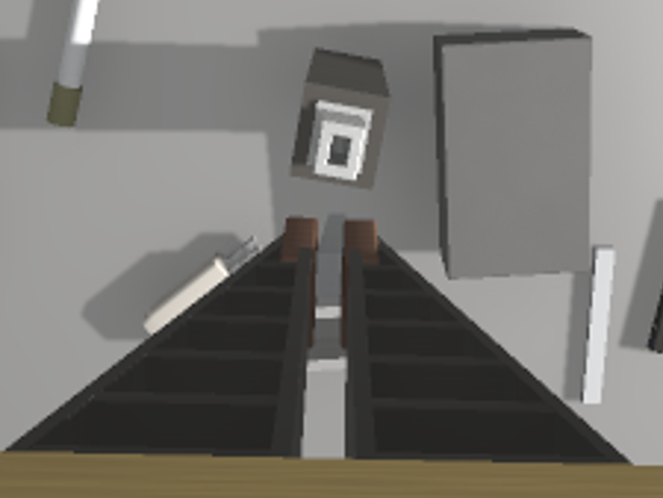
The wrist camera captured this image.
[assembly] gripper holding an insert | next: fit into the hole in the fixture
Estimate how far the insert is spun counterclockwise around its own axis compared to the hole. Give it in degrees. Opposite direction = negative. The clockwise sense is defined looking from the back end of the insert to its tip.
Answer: 8
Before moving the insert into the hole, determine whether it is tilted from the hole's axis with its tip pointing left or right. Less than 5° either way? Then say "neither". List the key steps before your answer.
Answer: Tip at (337, 229)
50 mm back along its center line: (331, 260)
If it were straight, that would be at (333, 311)
The difference has a component of 2.1 px left
At about 5.57 px/mm, that's 2.1 / 5.57 = 0.4 mm
Its back end leans asin(0.4 / 50) = 0° that way
Answer: neither
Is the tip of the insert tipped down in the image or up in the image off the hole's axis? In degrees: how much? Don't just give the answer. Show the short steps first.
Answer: Tip at (337, 229)
50 mm back along its center line: (331, 260)
If it were straight, that would be at (333, 311)
The difference has a component of 48.9 px up in the image
At about 5.22 px/mm, that's 48.9 / 5.22 = 9.4 mm
Its back end leans asin(9.4 / 50) = 11° that way, so its tip points down in the image
Answer: down, 11°
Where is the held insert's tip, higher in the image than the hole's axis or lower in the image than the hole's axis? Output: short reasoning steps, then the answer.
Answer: Tip at (337, 229), hole at (338, 151)
Gap along the axis ≈ 41.8 mm
Pushed straight in, it lands at (338, 183)
Its miss has a component of 32.0 px down in the image
Scale that way ≈ 3.6 px/mm
Offset = 32.0 / 3.6 = 8.9 mm
Answer: lower
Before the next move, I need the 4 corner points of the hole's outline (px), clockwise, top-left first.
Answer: (332, 135), (350, 138), (345, 167), (326, 164)
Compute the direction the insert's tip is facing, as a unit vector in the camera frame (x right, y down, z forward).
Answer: [-0.02, -0.10, 0.99]
